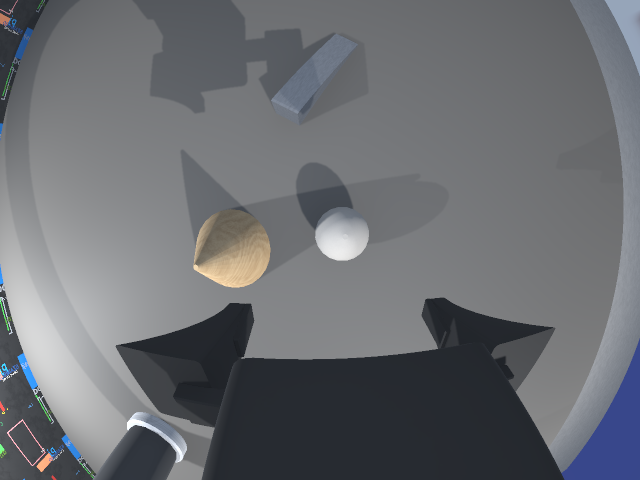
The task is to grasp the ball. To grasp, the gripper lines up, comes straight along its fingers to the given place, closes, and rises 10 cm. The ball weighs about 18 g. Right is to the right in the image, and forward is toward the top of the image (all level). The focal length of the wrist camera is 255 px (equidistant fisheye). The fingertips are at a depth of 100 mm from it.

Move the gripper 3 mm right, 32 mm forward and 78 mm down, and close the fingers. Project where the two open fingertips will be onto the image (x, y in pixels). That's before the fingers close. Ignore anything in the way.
(281, 224) and (385, 223)

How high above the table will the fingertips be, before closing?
27 mm

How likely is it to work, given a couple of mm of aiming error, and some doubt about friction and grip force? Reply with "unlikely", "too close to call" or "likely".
too close to call
